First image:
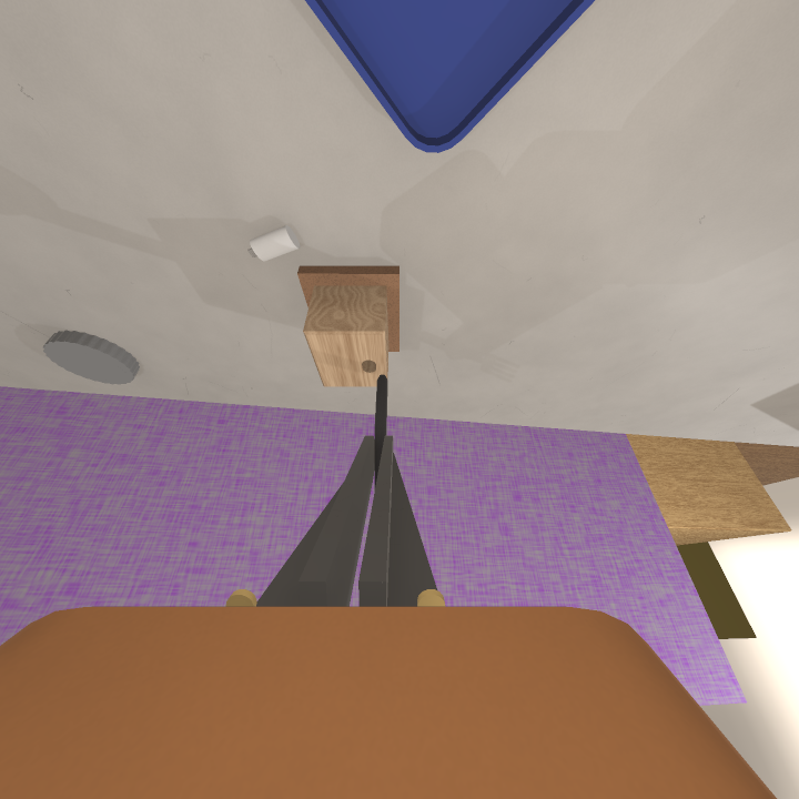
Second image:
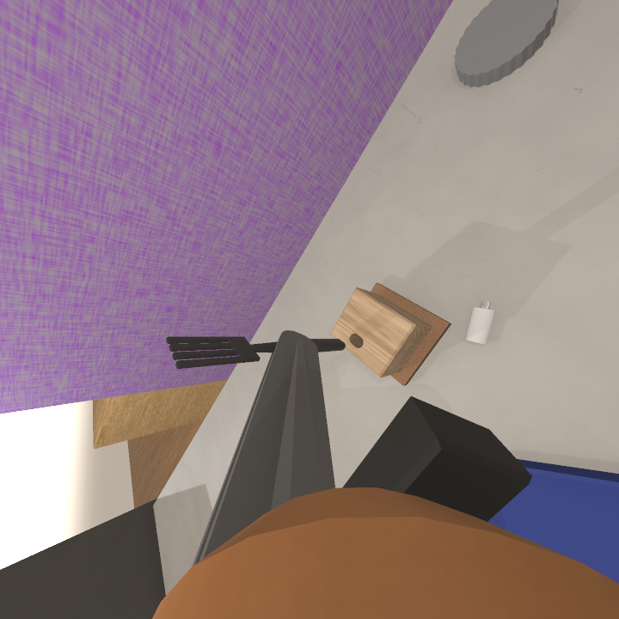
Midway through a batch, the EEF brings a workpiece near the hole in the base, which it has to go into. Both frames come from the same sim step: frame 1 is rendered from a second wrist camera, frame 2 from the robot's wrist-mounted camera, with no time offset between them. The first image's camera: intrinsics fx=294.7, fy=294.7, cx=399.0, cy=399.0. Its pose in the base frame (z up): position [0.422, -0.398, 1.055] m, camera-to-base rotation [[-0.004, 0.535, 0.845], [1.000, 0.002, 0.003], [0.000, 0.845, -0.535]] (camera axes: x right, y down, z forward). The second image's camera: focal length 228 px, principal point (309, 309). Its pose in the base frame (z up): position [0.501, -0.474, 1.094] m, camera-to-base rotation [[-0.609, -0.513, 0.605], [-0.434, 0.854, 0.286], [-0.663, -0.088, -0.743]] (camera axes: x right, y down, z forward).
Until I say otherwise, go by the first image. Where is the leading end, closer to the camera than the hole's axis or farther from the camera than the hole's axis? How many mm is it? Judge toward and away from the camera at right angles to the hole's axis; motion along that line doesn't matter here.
Farther, 6.1 mm
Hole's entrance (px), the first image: (369, 366)
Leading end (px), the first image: (382, 377)
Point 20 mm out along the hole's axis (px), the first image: (367, 391)
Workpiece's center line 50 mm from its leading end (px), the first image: (380, 446)
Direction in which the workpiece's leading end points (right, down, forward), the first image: [0.00, -0.84, 0.53]
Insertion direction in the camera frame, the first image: [0.00, -0.84, 0.54]
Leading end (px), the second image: (342, 344)
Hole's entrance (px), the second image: (356, 340)
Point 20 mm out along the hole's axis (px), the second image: (342, 341)
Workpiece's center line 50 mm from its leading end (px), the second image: (299, 346)
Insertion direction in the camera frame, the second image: [0.66, 0.09, 0.74]
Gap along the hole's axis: 3.6 mm
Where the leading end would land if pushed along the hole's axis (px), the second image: (344, 344)
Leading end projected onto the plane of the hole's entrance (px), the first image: (382, 373)

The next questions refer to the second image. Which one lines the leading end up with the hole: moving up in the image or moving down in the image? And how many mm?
Up, 2.5 mm
